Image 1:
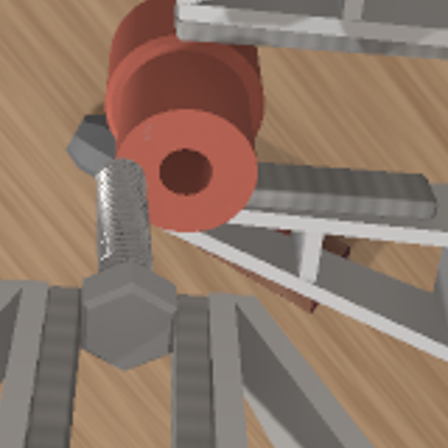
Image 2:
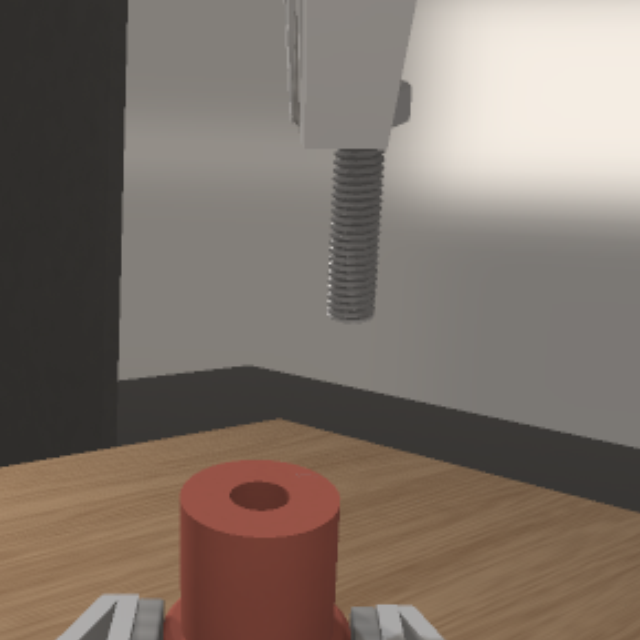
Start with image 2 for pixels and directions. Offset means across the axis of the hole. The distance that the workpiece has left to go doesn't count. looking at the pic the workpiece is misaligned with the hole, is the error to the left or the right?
to the right
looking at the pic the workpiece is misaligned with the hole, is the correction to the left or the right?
to the left
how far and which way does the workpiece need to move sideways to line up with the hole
6.7 mm left
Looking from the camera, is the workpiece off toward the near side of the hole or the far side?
Far side
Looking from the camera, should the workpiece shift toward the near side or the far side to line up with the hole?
Near side
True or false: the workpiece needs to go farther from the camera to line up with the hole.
False
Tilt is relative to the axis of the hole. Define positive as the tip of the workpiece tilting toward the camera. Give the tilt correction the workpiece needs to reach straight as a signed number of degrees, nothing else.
4
